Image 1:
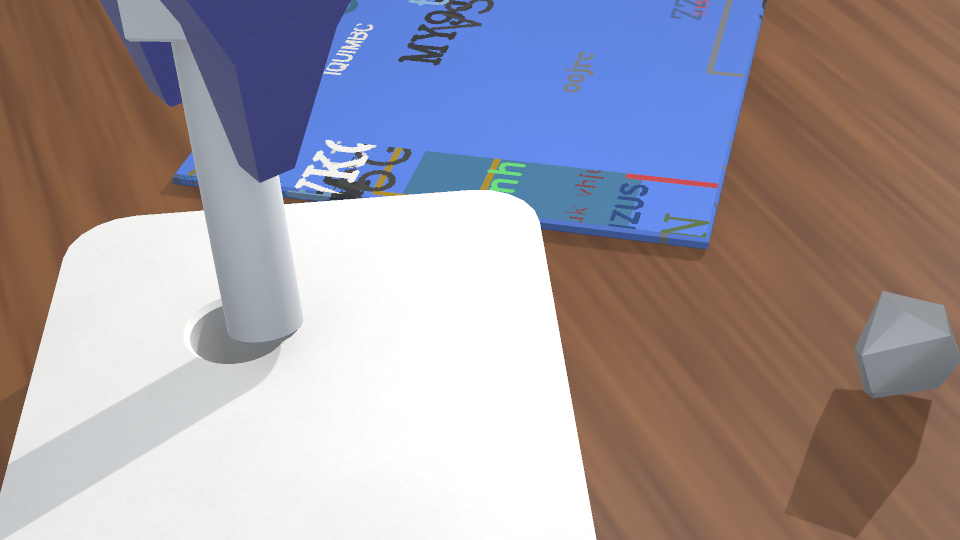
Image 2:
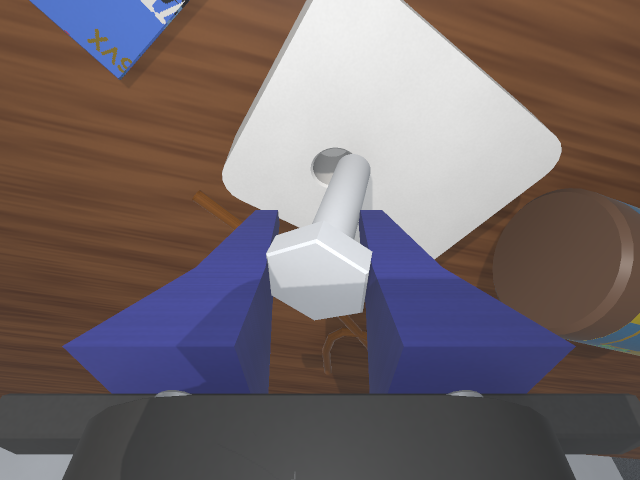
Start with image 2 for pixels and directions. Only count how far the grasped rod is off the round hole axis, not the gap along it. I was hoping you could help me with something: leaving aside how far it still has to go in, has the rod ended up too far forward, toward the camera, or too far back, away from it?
forward
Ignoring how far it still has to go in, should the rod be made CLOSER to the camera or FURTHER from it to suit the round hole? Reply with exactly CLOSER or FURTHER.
FURTHER
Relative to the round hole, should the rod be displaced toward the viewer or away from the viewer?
Away from the viewer
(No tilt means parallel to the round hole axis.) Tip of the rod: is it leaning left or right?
Right.
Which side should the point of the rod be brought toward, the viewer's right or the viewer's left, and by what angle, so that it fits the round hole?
The viewer's left, 12°
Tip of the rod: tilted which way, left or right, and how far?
12° to the right
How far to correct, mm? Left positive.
6.3 mm
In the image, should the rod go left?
Yes
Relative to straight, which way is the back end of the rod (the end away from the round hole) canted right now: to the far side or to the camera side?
Camera side
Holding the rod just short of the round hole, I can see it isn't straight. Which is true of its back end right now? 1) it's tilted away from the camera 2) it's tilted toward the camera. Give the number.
2
